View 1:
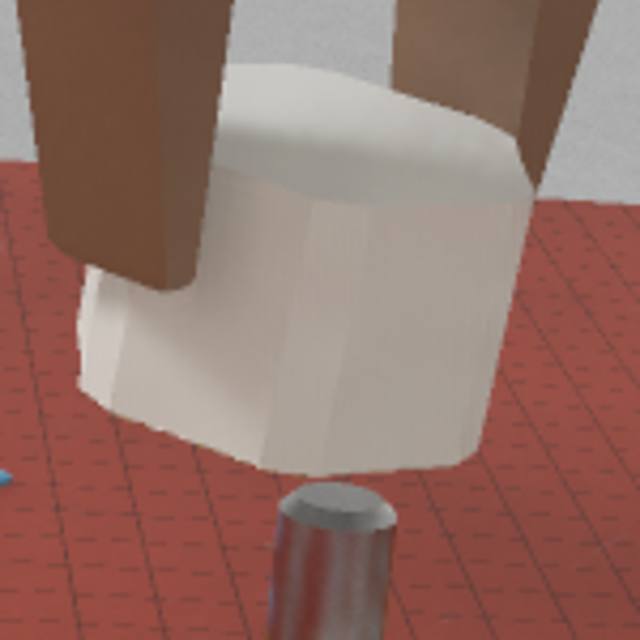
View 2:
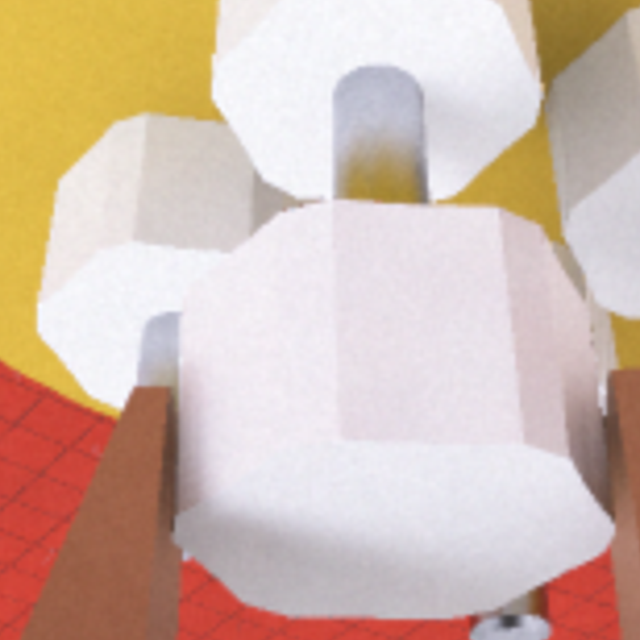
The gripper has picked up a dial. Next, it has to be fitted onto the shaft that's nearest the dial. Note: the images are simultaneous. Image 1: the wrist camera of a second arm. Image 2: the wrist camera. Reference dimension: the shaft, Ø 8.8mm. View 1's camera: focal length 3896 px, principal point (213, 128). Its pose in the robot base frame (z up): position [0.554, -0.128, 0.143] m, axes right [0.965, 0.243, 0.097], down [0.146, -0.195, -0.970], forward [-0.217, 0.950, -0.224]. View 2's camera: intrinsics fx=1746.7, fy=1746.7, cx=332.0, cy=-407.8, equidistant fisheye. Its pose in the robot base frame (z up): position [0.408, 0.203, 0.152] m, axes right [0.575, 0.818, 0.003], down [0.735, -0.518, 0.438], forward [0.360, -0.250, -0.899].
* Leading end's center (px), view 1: (273, 391)
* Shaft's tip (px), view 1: (339, 496)
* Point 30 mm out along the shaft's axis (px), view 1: (383, 99)
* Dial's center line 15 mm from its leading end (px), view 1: (312, 203)
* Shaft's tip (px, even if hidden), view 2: (385, 319)
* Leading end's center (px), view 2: (385, 311)
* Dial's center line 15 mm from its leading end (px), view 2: (393, 473)
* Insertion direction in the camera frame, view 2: [0.00, -0.44, 0.90]
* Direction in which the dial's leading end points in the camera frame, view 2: [-0.02, -0.54, 0.84]
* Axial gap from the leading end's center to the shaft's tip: 6 mm
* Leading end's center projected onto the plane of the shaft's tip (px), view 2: (383, 258)
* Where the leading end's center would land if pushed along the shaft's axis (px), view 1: (265, 465)
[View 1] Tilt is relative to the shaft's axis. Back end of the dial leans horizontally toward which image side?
Right
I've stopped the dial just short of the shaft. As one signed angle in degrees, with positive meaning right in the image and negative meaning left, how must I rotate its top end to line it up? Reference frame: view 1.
-5°
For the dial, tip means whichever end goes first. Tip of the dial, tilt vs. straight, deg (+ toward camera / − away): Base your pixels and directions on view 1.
-4°
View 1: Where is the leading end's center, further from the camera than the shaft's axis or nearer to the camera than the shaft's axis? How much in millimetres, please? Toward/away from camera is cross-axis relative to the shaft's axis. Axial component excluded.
5 mm further
